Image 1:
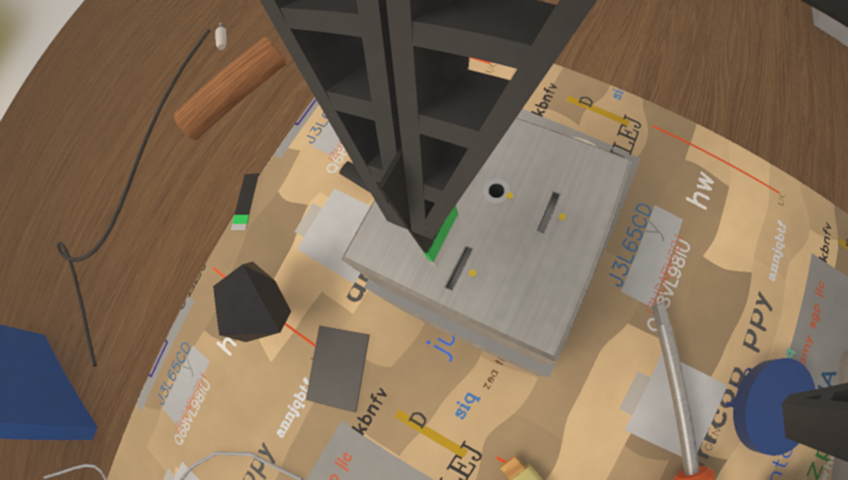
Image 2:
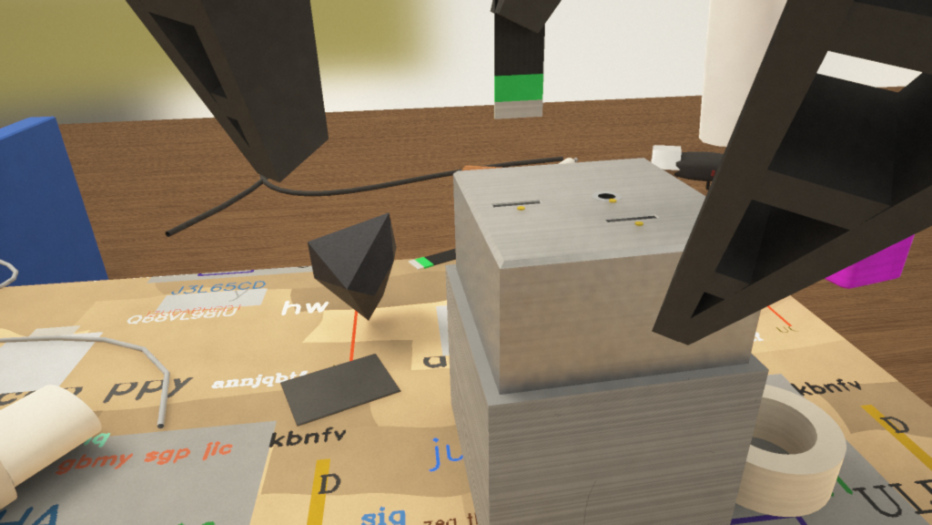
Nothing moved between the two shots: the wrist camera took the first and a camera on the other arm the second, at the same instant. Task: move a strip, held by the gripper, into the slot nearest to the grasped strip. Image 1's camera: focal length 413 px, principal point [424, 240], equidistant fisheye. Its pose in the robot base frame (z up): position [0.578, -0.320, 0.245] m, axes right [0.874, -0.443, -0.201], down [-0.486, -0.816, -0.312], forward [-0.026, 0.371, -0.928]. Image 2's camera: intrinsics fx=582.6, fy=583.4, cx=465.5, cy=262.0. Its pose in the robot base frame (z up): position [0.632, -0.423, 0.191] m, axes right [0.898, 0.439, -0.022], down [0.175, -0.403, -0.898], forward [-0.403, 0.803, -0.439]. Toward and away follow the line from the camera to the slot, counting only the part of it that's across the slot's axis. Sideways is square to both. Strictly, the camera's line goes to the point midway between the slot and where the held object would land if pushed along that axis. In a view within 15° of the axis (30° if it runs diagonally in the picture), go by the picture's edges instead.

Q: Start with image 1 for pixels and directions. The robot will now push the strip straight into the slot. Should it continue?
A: Yes. It's lined up and straight, so guide it straight in.

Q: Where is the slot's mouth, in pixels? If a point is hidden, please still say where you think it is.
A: [459, 267]

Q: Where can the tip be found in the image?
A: [446, 242]

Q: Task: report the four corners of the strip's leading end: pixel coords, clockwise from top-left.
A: [456, 218], [460, 220], [436, 267], [432, 265]

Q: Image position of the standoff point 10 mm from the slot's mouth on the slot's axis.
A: [454, 257]

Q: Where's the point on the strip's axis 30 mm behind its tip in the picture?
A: [416, 181]

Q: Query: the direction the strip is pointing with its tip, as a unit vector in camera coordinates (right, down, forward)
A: [0.20, 0.31, 0.93]

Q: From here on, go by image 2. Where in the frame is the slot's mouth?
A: [517, 203]

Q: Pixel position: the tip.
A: [518, 117]

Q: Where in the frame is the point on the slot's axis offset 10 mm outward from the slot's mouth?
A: [517, 166]

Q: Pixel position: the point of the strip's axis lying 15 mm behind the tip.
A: [519, 52]

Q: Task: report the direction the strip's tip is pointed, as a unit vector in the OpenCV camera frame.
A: [0.02, 0.90, 0.44]

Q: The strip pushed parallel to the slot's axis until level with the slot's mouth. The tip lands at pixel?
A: [516, 203]

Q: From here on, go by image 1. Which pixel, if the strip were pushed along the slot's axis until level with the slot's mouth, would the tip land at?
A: [459, 267]
